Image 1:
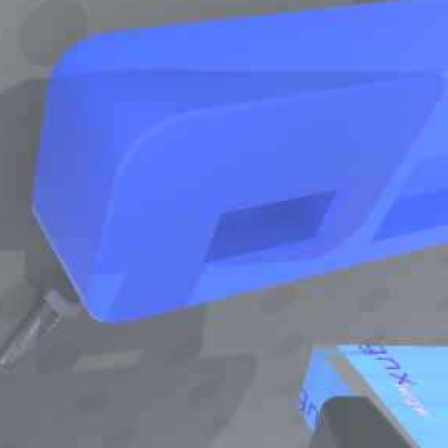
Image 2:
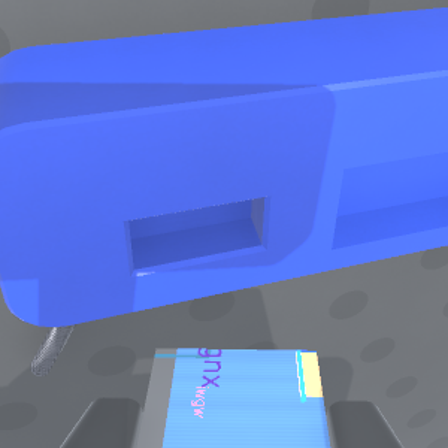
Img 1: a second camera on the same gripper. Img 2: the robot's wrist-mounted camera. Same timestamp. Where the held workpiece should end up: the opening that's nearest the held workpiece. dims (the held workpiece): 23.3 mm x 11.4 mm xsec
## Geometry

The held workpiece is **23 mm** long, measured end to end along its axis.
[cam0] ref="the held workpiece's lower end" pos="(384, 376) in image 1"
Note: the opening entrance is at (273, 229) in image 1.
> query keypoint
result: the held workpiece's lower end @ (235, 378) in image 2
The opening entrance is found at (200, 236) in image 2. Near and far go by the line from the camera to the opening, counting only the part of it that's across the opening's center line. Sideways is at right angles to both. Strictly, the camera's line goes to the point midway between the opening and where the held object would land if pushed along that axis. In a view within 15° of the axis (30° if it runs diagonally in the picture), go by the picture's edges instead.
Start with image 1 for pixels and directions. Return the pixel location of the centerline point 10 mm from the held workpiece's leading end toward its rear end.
(437, 438)

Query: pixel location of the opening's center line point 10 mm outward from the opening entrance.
(318, 275)

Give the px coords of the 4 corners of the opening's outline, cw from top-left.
(224, 216), (342, 191), (317, 241), (204, 267)

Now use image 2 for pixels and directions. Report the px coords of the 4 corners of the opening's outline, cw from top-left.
(129, 224), (266, 200), (263, 248), (134, 273)

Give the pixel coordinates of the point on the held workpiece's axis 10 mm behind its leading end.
(234, 438)

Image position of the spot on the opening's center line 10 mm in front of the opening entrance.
(212, 280)

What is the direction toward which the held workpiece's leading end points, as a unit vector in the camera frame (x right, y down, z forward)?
[-0.01, -0.33, 0.94]

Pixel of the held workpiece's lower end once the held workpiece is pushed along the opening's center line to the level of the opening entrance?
(201, 255)

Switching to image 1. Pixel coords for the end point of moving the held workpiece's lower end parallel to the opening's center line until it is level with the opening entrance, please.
(265, 249)

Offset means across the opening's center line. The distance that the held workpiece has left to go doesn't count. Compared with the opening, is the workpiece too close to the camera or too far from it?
Too far

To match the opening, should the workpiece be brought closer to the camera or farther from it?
Closer

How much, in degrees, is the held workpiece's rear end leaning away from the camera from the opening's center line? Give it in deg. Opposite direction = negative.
-20

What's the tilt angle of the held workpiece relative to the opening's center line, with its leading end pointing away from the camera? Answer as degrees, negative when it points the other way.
+20

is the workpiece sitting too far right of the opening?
no

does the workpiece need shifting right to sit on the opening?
yes

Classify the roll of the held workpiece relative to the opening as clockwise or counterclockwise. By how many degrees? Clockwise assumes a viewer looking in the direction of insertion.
Clockwise, 2°

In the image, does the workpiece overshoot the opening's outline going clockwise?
Yes.

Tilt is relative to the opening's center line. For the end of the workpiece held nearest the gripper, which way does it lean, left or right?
left

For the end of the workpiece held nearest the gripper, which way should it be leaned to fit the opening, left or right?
right
